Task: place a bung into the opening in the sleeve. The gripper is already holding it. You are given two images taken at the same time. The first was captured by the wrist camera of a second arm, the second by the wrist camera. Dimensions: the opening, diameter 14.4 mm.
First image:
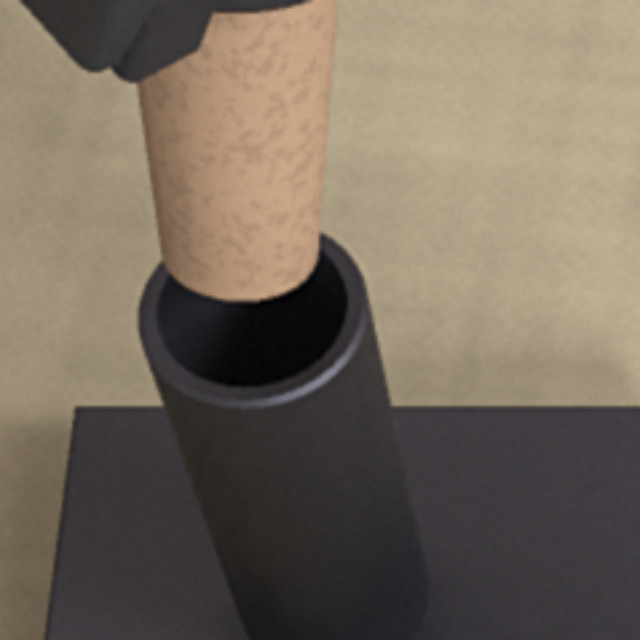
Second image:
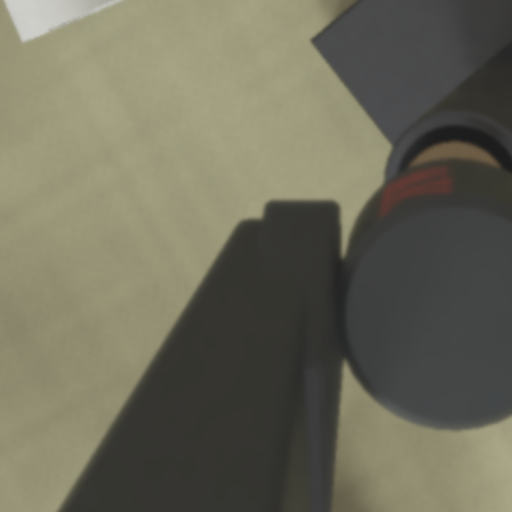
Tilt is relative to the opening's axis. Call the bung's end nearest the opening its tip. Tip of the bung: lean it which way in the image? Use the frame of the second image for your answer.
Right
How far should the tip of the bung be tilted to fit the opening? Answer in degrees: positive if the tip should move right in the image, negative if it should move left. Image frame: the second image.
+15.2°
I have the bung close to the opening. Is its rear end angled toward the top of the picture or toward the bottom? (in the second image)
Top
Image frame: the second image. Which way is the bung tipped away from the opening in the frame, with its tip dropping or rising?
dropping
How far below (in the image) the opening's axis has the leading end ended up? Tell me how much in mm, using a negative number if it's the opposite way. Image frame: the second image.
-1.0
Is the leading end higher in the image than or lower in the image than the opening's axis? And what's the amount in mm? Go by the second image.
1.0 mm higher
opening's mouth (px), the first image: (252, 307)
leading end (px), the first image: (239, 249)
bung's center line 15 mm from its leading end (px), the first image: (234, 79)
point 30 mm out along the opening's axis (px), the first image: (174, 35)
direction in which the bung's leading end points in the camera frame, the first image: [-0.13, 0.64, 0.76]
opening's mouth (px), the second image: (459, 190)
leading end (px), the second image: (454, 196)
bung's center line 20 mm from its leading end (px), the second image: (454, 245)
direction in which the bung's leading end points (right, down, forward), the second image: [0.00, -0.03, 1.00]
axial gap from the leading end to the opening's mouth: 5.4 mm
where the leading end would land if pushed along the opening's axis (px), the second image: (467, 182)
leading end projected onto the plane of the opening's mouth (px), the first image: (252, 292)
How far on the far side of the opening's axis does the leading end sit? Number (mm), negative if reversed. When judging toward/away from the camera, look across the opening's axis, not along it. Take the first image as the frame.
1.3
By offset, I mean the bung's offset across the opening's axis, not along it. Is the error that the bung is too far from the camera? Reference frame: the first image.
Yes
